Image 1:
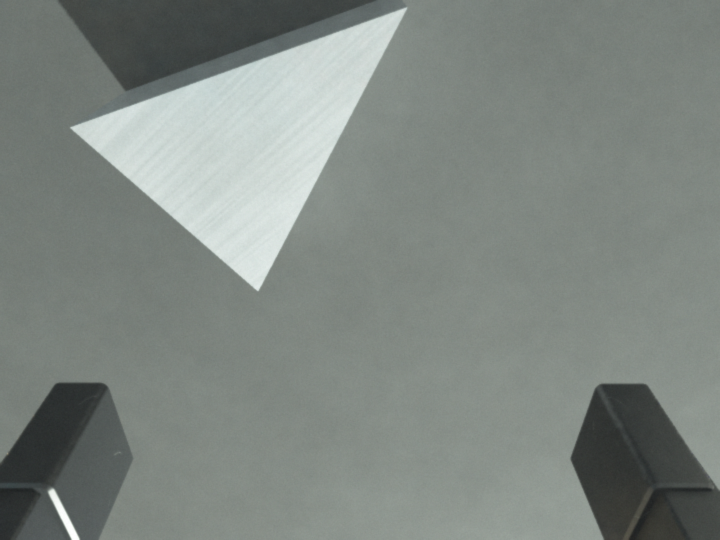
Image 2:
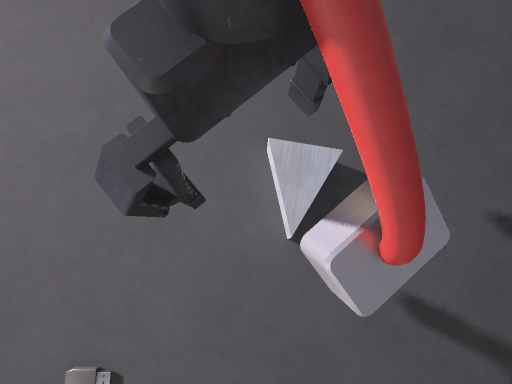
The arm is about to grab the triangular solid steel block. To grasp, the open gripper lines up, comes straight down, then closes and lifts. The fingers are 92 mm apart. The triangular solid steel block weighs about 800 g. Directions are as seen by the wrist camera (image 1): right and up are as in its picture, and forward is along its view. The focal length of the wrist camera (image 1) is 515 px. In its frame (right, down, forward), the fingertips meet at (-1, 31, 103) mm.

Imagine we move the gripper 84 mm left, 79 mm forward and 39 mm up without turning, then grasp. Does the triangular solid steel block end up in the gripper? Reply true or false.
false

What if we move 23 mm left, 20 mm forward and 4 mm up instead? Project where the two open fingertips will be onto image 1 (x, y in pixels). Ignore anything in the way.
(64, 380) and (448, 380)
